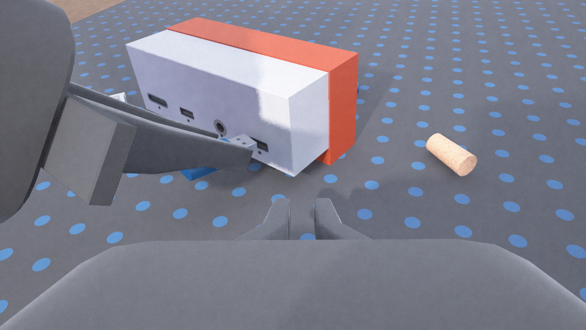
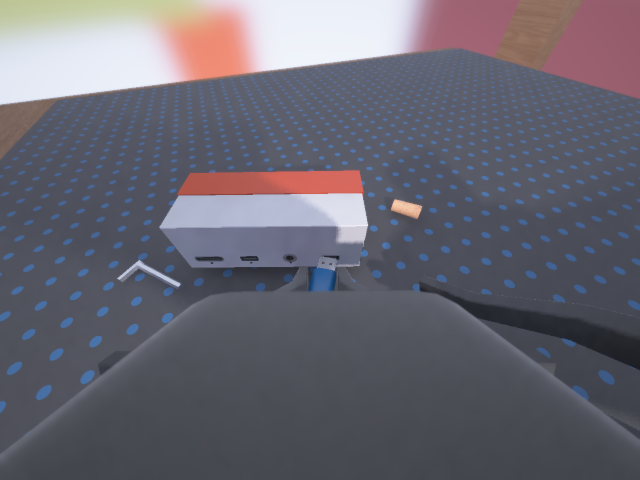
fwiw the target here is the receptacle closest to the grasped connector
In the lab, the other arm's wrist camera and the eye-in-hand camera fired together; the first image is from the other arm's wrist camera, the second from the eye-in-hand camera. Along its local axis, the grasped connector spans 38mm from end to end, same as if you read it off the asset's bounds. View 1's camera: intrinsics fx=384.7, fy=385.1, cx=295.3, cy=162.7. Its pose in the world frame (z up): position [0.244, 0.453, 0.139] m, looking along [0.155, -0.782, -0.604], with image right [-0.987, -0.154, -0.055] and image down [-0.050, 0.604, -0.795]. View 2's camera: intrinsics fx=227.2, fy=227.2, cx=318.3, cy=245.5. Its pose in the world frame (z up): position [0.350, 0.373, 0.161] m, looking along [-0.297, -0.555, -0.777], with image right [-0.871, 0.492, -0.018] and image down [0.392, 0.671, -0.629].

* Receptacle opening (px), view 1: [258, 144]
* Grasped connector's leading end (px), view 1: [250, 141]
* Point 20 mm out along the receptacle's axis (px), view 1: [231, 163]
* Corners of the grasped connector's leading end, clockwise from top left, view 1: [244, 133], [257, 142], [257, 149], [244, 140]
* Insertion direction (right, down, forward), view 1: [0.62, -0.50, 0.60]
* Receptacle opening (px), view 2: [330, 257]
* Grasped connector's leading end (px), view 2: [328, 259]
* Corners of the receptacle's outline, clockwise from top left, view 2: [322, 255], [338, 255], [338, 259], [322, 259]
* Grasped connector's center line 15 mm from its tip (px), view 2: [324, 276]
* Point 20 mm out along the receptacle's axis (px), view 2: [331, 281]
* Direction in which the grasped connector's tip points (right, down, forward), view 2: [0.21, -0.72, 0.66]
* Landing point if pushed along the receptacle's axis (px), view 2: [328, 255]
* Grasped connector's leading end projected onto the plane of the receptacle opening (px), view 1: [255, 137]
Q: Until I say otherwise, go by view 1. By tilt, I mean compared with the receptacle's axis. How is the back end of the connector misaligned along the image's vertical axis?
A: Tilted up
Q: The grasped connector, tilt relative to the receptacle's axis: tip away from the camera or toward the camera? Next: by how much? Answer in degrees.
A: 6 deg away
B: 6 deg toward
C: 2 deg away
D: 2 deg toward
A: B
